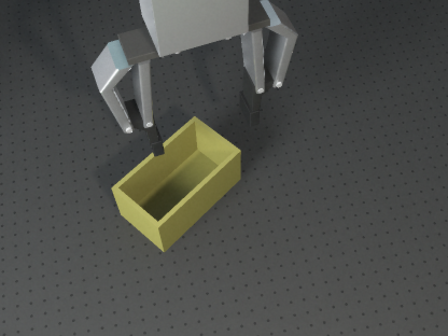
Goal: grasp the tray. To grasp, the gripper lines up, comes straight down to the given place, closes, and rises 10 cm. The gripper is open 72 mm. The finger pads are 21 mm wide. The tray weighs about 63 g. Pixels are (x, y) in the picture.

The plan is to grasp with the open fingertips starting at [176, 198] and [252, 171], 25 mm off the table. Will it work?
Yes.
